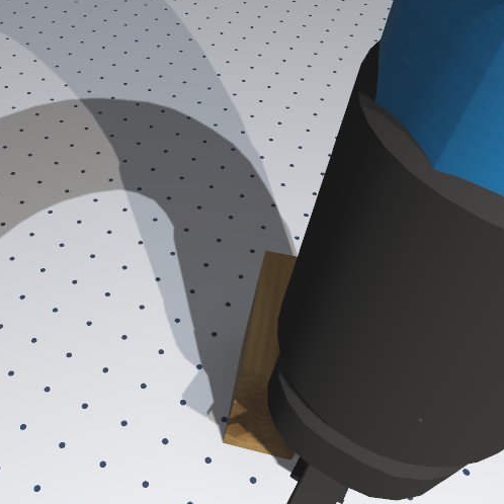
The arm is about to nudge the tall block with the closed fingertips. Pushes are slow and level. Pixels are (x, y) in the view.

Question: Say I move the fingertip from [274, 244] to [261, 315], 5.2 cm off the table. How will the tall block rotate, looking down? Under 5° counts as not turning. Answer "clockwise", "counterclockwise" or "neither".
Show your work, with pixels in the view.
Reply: In the view, it goes mostly down.
The center of mass is at [278, 360]. Projected to the push's height, it's at [284, 346].
The push's line passes left of the center of mass.
Pushing down, left of the center of mass, turns it counterclockwise.
Answer: counterclockwise
